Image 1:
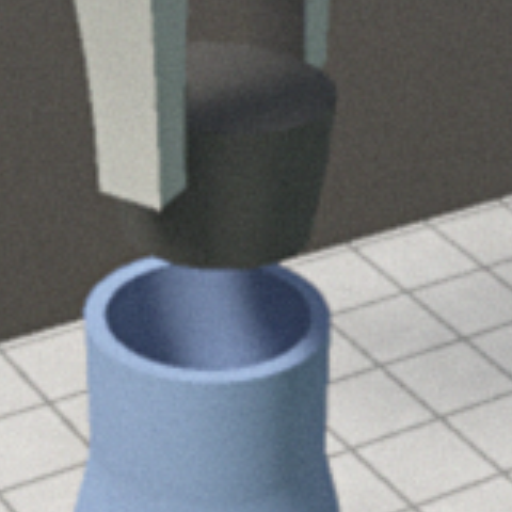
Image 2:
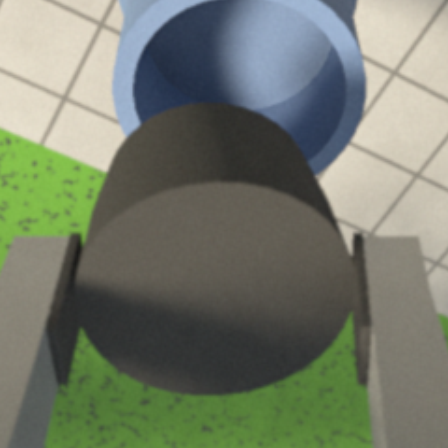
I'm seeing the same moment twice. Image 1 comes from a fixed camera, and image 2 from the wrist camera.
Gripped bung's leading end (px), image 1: (217, 227)
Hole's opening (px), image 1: (208, 313)
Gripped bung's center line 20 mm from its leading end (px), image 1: (220, 103)
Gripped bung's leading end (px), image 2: (209, 191)
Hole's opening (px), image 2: (240, 95)
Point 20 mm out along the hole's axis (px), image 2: (241, 170)
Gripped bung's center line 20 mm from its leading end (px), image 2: (216, 284)
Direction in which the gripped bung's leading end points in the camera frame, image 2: [-0.10, -0.60, 0.79]
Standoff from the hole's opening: 19.2 mm
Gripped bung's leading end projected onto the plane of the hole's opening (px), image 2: (211, 118)
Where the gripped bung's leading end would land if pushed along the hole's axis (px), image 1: (216, 334)

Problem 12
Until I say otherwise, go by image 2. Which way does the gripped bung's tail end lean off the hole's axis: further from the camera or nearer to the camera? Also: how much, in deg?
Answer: Nearer, 1°

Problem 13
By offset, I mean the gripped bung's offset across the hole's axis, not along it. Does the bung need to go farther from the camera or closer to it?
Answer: Closer to the camera, by 4.2 mm.

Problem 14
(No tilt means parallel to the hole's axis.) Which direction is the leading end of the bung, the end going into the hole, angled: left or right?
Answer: left

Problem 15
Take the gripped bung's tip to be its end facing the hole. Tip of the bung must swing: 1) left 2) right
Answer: 2

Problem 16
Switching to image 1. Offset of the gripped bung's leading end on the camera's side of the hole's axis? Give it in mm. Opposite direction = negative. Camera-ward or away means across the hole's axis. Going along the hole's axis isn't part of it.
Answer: +5.9

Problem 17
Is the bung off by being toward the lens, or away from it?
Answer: Toward the lens, 5.9 mm.

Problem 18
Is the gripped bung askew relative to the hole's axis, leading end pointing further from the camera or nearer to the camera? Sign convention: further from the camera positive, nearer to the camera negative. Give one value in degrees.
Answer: -4

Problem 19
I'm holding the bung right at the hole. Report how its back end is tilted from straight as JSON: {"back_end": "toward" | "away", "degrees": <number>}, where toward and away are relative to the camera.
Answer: {"back_end": "away", "degrees": 4}

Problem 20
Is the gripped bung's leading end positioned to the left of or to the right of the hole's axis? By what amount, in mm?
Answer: Right, 1.2 mm

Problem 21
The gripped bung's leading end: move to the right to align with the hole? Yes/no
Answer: No
